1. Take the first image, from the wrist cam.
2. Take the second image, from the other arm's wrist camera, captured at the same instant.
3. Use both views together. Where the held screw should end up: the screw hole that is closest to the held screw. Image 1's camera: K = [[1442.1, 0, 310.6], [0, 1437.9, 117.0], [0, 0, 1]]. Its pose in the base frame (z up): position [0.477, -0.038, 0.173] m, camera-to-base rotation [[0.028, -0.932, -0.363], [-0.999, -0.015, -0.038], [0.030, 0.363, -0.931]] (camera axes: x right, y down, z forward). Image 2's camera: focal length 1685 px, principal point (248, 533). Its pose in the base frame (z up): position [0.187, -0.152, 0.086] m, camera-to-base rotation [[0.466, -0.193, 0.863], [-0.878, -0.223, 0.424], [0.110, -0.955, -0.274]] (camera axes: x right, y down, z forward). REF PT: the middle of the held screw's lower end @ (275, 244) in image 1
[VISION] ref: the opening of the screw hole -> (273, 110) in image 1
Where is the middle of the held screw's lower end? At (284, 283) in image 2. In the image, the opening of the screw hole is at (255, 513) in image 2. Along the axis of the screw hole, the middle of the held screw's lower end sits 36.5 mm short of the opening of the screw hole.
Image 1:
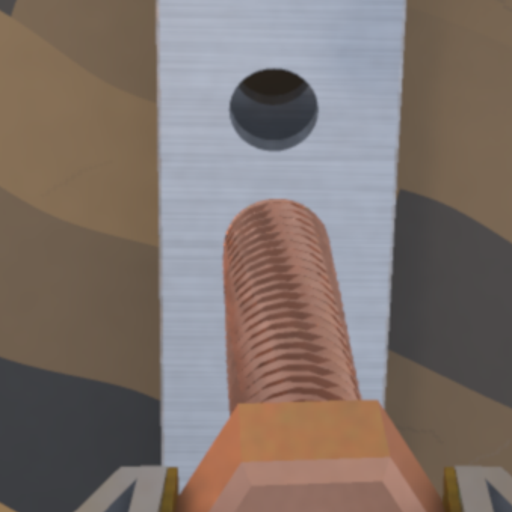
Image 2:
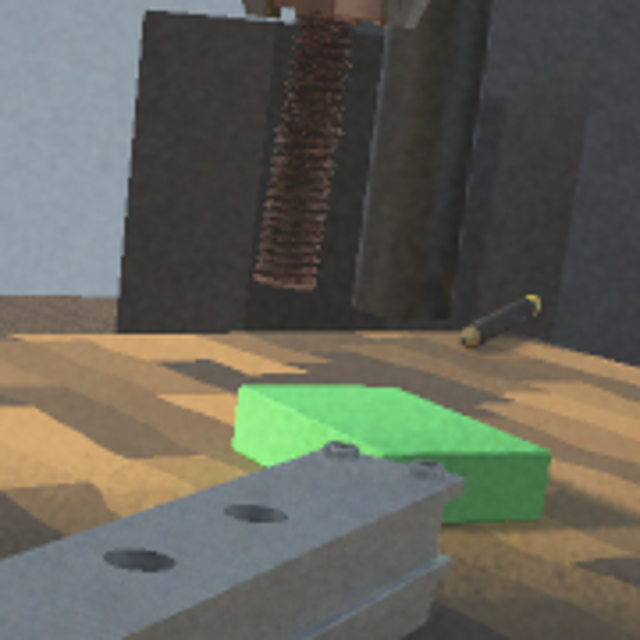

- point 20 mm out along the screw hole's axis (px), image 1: (275, 179)
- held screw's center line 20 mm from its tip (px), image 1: (288, 354)
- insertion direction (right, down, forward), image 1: [-0.03, -0.36, 0.93]
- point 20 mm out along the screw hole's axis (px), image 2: (270, 389)
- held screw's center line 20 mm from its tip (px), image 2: (305, 150)
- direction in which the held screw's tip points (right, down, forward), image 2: [-0.16, 0.95, 0.28]
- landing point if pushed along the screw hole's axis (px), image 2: (257, 513)
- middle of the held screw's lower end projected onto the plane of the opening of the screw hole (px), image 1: (273, 104)

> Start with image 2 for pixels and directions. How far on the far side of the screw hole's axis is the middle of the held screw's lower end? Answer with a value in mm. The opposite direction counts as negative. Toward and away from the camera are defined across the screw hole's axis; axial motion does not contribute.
1

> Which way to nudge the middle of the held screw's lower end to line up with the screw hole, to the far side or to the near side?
near side

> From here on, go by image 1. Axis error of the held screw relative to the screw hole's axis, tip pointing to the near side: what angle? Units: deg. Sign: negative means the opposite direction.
-0.7

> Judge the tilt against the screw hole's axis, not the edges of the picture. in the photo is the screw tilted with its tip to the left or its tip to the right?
left
